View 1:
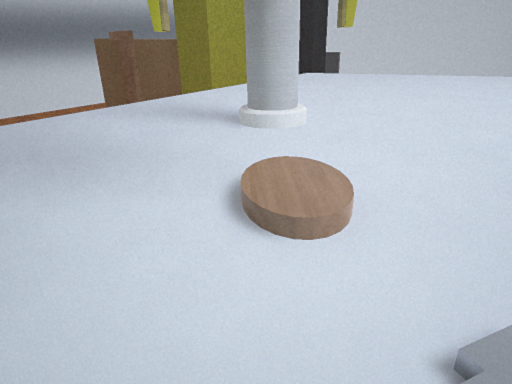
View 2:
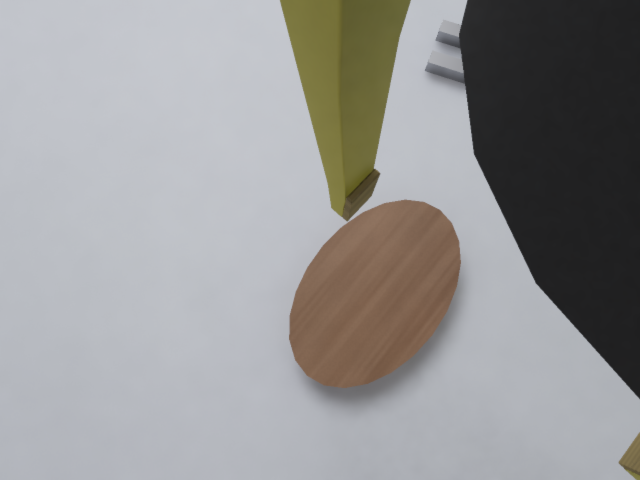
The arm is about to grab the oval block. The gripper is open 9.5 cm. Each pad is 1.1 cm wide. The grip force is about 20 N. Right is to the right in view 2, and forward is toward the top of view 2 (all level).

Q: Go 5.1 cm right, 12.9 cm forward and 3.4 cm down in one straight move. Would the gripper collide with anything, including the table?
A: No.
